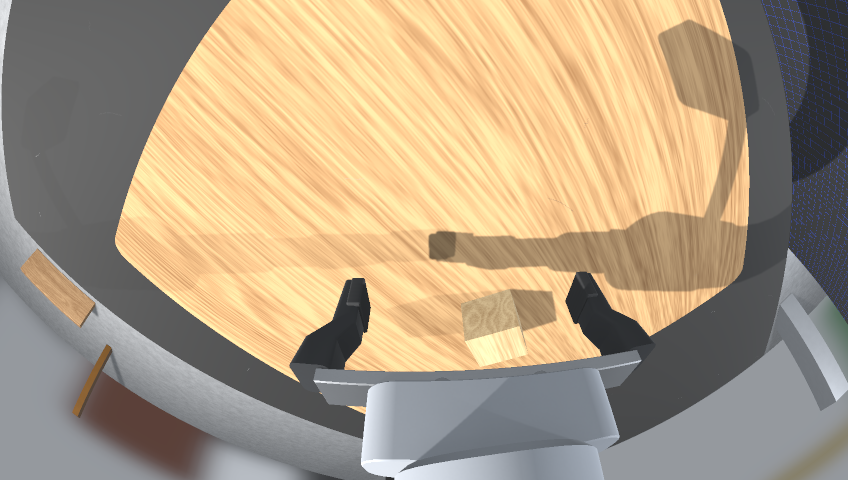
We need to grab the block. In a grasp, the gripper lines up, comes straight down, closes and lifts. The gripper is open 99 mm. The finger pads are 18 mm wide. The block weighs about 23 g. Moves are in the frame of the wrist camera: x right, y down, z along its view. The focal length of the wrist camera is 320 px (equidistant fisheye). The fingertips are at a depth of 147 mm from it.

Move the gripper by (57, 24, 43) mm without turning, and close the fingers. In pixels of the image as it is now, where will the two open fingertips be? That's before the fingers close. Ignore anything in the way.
(473, 320) and (612, 309)

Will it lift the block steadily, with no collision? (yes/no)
no

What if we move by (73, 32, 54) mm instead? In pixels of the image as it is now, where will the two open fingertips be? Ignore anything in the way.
(494, 326) and (621, 314)

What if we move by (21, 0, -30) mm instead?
(410, 307) and (638, 293)
